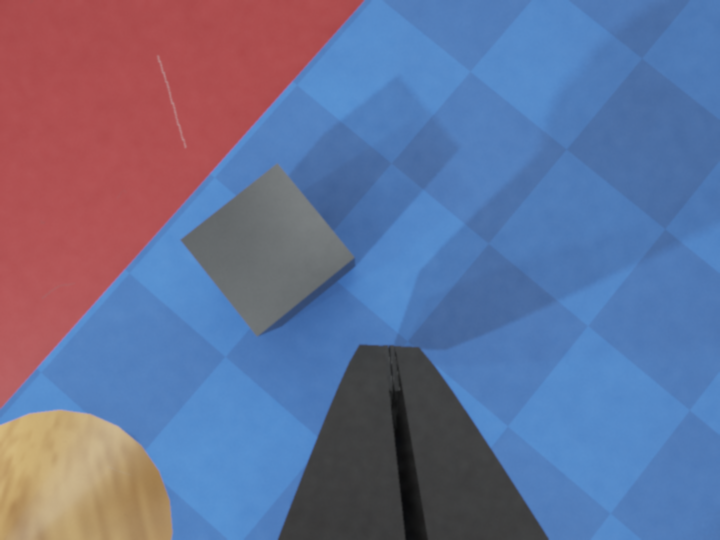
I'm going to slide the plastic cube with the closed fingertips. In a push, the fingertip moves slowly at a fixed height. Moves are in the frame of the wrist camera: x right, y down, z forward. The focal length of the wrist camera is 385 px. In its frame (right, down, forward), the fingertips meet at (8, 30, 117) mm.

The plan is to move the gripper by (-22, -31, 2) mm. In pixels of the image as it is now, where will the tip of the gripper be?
(315, 266)

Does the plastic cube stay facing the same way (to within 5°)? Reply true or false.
false

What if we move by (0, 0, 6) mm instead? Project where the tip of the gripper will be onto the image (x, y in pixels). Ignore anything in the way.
(385, 364)

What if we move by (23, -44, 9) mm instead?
(454, 228)
